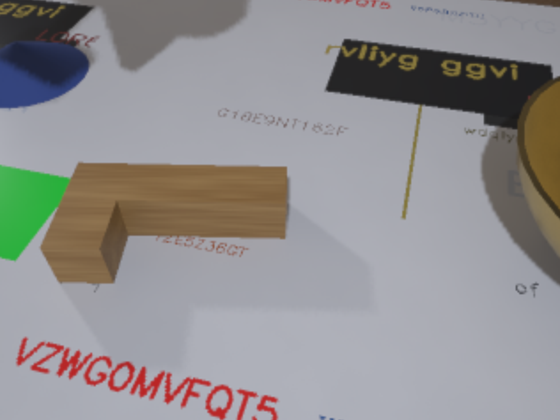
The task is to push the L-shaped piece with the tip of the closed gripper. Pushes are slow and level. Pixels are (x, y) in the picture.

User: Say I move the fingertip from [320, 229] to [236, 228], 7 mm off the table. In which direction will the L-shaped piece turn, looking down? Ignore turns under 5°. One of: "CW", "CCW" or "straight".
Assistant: straight
